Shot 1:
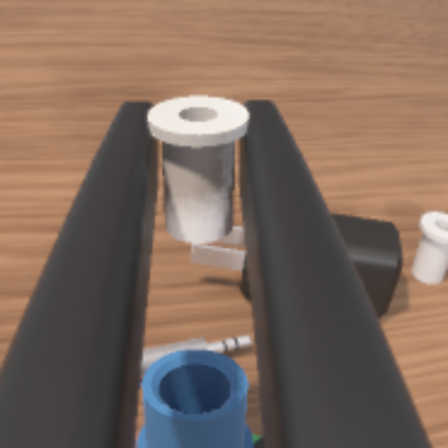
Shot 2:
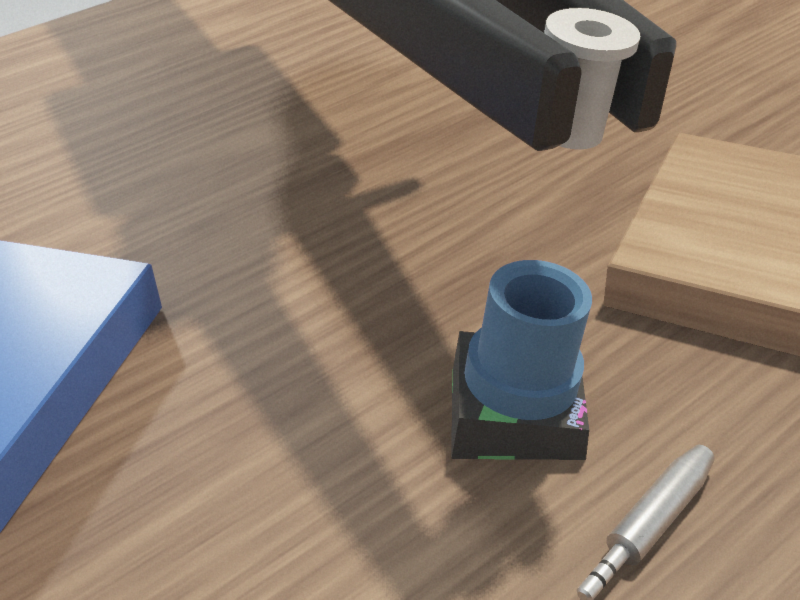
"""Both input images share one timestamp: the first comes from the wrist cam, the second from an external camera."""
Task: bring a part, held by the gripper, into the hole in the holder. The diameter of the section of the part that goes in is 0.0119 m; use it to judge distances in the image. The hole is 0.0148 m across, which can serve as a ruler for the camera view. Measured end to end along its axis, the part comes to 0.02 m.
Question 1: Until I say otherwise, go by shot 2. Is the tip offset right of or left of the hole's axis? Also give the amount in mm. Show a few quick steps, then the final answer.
Tip at (570, 132), hole at (540, 291)
Gap along the axis ≈ 37.6 mm
Pushed straight in, it lands at (535, 290)
Its miss has a component of 5.4 px left
Scale that way ≈ 4.9 px/mm
Offset = 5.4 / 4.9 = 1.1 mm
Final answer: 1.1 mm left
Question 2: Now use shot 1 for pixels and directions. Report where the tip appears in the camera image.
(199, 224)
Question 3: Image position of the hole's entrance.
(194, 383)
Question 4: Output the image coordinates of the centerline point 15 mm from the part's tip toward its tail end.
(198, 144)
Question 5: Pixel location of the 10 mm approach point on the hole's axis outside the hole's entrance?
(194, 345)
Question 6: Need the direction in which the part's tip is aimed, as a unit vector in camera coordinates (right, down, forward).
[0.02, 0.91, 0.42]
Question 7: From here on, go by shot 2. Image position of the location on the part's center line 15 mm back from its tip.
(586, 56)
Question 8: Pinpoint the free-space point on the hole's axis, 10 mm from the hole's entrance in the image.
(549, 253)
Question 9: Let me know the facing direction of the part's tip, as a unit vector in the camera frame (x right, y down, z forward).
[-0.09, 0.76, 0.64]
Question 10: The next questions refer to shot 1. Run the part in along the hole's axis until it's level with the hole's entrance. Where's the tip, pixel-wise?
(199, 385)
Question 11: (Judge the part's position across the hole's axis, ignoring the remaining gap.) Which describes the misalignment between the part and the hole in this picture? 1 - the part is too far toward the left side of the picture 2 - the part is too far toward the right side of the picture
2
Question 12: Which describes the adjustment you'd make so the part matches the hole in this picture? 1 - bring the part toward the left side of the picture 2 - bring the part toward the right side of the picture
1
